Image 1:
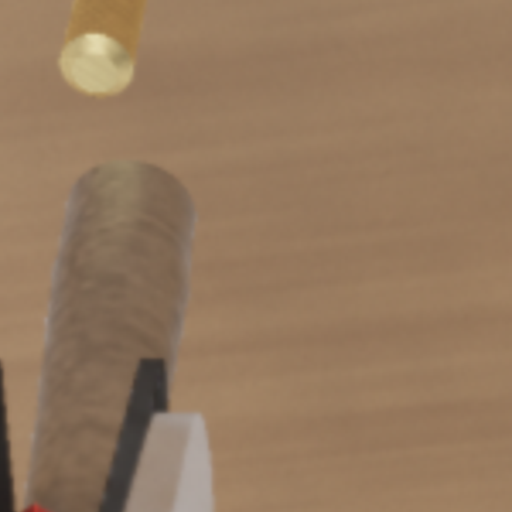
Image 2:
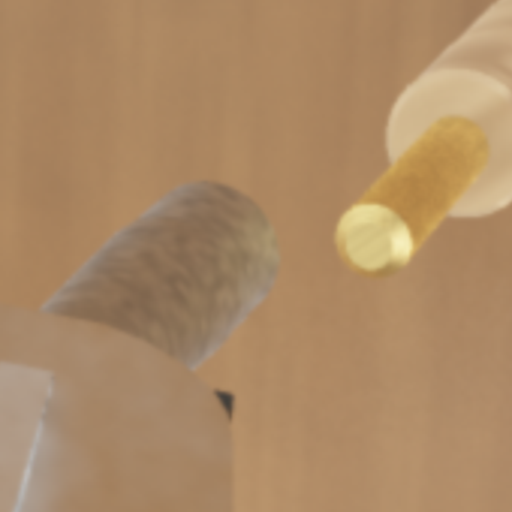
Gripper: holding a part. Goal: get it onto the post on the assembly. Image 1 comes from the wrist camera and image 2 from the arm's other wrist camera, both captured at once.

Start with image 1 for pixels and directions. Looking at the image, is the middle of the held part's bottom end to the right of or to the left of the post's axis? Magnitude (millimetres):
right, 4.8 mm
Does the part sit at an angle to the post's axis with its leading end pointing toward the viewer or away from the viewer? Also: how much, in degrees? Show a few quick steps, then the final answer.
If it were straight, the part would be seen about 37° from end-on
It's seen about 37° from end-on
Its tail end leans 37 - 37 = 0°
Final answer: 0°
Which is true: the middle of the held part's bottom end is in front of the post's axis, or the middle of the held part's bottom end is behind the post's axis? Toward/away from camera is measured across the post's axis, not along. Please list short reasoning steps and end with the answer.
Image 1: leading end at [131, 210], post at [94, 73]
Image 2: leading end at [213, 248], post at [369, 245]
Let g be the gap along the axis, d the offset away from image 1's camera, and s the offset to the right in image 1
s ≈ 4.8 mm
In image 1 it looks 9.5 mm out along the axis: 0.56 g + 0.83 d - 0.02 s = 9.5
In image 2 it looks -8.0 mm across the axis (right is positive): -0.98 d + 0.19 s = -8.0
Solving: g = 3.7 mm, d = 9.1 mm
Final answer: behind
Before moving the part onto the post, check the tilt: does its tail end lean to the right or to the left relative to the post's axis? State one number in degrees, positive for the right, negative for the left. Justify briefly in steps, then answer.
Leading end at [131, 210]
30 mm back along its center line: [92, 478]
If it were straight, that would be at [82, 474]
The difference has a component of 10.0 px to the right
At about 14.94 px/mm, that's 10.0 / 14.94 = 0.7 mm
Its tail end leans asin(0.7 / 30) = 1° that way, so its leading end points to the left
Final answer: 1
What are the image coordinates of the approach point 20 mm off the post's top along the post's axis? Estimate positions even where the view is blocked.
[59, 232]
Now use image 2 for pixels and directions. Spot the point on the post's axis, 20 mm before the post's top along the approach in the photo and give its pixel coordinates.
[281, 343]
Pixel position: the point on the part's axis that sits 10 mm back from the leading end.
[161, 296]
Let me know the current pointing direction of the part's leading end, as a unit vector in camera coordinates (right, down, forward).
[0.28, -0.40, 0.87]
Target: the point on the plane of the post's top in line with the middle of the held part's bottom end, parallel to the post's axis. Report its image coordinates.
[230, 232]
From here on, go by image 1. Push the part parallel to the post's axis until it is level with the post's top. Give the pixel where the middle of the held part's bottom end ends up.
[136, 183]
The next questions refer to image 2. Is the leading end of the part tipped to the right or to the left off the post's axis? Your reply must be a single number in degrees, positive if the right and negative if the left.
1
